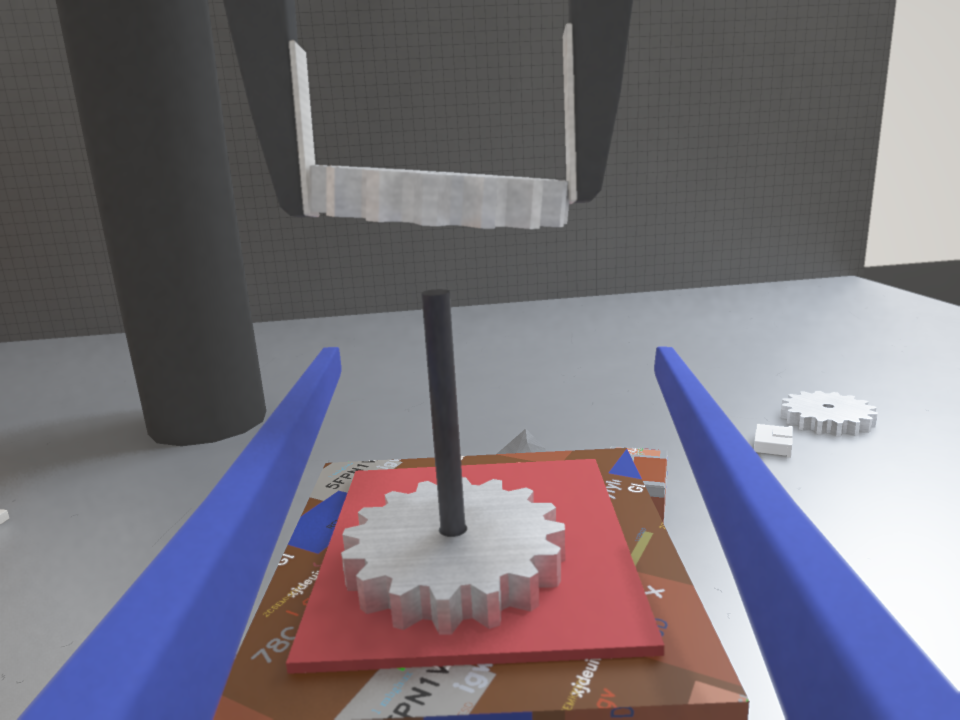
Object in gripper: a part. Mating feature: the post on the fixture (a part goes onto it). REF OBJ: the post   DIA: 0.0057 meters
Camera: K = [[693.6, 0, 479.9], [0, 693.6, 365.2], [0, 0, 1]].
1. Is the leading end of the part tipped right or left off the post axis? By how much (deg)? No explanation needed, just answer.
left, 6.6°

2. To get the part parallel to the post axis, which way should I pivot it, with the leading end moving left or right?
right

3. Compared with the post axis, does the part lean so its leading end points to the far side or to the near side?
near side

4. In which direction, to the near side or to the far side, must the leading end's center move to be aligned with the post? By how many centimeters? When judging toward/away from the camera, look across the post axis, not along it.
near side, 0.19 cm

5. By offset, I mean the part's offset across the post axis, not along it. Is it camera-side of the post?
No.

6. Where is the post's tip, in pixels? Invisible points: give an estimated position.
(435, 292)

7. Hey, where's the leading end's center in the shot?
(439, 215)

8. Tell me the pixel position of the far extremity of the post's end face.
(435, 289)

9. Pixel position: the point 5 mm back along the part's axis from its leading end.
(440, 189)

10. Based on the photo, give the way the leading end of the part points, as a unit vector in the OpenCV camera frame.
[-0.06, 0.96, 0.27]

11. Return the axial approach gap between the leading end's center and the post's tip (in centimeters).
1.48 cm

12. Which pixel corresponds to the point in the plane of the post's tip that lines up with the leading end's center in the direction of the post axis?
(445, 289)

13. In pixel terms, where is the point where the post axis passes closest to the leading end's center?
(429, 217)
